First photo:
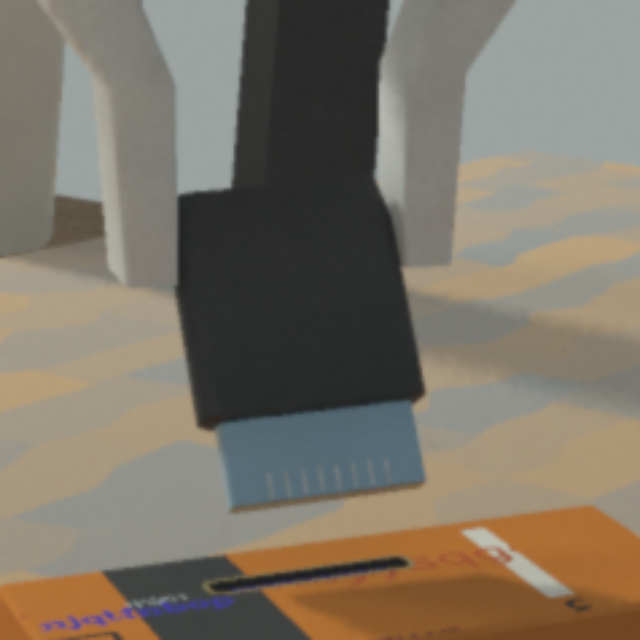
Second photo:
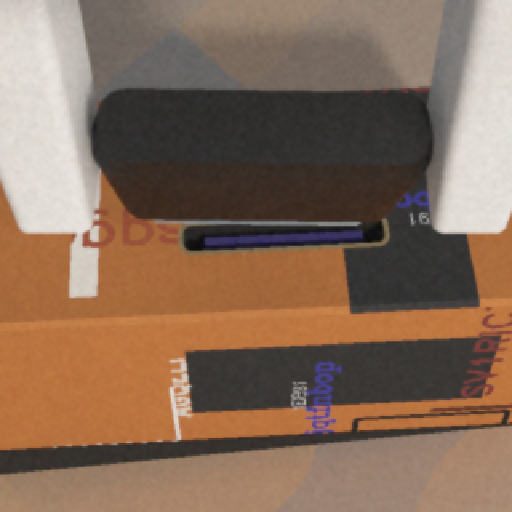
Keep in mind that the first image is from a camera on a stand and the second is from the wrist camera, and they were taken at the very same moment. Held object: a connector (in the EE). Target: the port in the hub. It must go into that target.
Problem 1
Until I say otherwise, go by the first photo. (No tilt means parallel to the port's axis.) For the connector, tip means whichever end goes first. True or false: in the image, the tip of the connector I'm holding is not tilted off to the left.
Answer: True

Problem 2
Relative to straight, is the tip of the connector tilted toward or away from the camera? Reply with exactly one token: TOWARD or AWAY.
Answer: TOWARD

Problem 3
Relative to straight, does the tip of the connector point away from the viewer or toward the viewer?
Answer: toward

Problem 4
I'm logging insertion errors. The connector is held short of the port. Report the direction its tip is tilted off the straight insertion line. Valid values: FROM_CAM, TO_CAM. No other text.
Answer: TO_CAM

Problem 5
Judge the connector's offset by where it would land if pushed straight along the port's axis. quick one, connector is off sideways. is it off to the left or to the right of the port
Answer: to the right

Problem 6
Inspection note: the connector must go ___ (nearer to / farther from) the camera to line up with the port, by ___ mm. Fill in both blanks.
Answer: Nearer to, 4.3 mm
